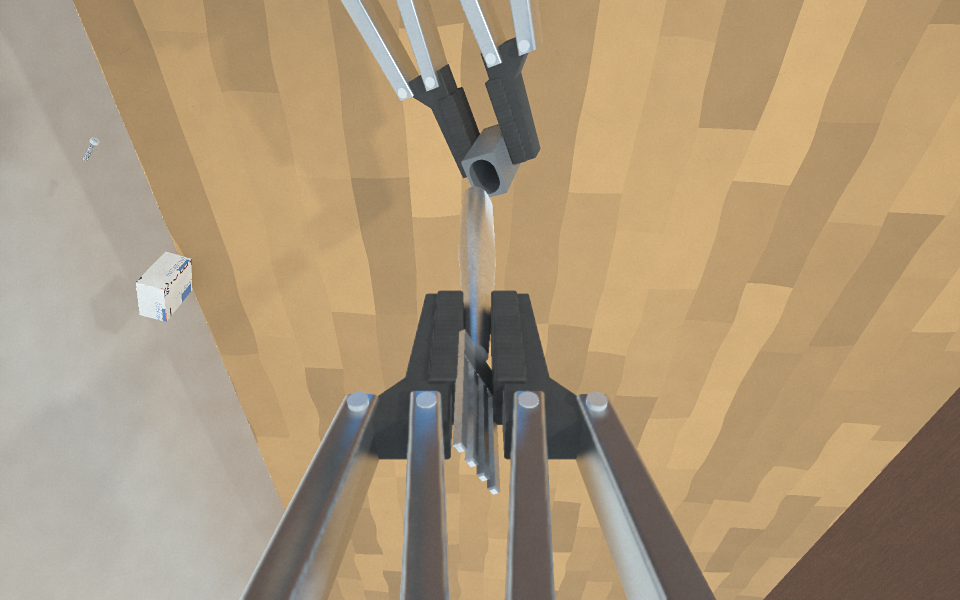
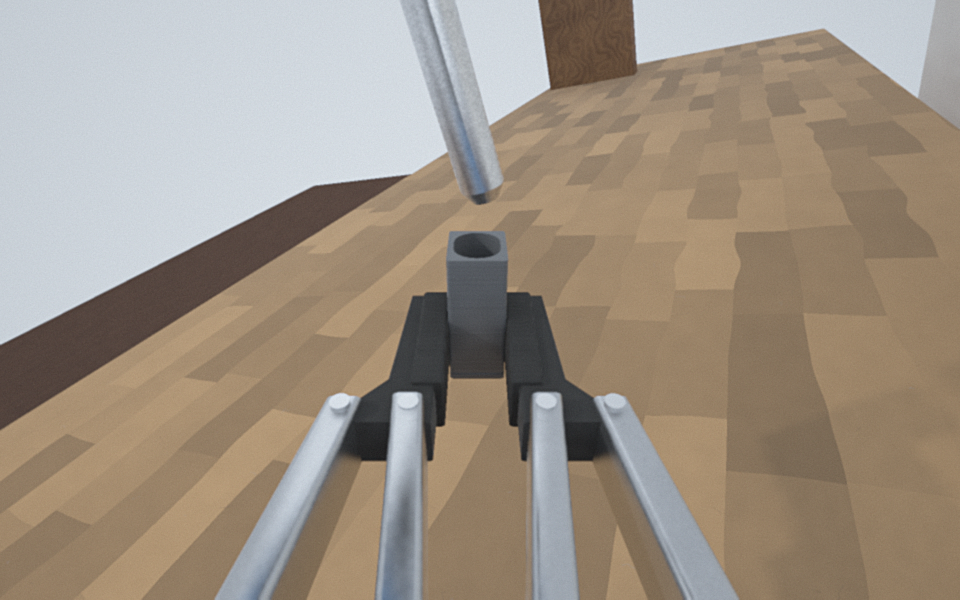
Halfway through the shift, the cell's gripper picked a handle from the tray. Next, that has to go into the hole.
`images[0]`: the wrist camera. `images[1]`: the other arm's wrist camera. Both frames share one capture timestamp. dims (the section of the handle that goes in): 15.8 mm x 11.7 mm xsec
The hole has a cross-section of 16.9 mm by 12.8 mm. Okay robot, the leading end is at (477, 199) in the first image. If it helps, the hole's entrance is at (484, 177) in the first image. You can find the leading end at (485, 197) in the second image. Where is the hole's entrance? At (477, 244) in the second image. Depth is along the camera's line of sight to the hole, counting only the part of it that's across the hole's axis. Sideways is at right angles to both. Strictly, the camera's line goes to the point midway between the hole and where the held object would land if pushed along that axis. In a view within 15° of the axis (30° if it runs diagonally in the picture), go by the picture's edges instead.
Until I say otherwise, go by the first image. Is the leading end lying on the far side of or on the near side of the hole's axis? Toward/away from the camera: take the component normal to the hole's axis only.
Far side
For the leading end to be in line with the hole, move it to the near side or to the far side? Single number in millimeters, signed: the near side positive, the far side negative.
4.7
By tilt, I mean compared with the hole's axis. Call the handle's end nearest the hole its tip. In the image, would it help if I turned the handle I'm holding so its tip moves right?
Yes
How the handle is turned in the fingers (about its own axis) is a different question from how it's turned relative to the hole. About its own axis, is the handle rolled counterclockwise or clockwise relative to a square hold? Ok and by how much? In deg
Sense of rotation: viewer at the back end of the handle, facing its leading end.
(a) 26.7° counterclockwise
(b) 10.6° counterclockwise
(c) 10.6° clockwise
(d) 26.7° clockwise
a
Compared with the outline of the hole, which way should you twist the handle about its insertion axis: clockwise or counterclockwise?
Twist it clockwise.
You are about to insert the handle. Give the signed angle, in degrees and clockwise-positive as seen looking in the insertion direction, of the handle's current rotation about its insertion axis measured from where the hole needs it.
-4.7°
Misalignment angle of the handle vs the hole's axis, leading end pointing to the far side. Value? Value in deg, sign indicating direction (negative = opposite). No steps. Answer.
12.4
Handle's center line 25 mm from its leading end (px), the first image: (477, 224)
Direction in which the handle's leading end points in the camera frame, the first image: [0.00, -0.58, 0.82]
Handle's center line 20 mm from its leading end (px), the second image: (463, 122)
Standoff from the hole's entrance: 11.6 mm
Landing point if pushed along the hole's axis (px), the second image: (485, 238)
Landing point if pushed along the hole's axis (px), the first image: (483, 187)
